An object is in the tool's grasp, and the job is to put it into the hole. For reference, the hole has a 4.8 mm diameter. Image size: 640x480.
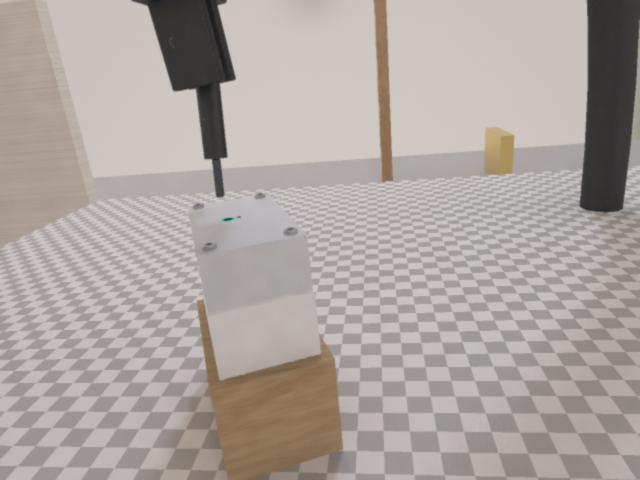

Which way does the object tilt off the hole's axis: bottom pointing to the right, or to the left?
Left
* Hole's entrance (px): [227, 219]
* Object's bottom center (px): [220, 197]
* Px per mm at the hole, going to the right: 2.1
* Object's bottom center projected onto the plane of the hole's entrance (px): [224, 219]
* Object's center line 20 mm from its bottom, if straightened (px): [213, 154]
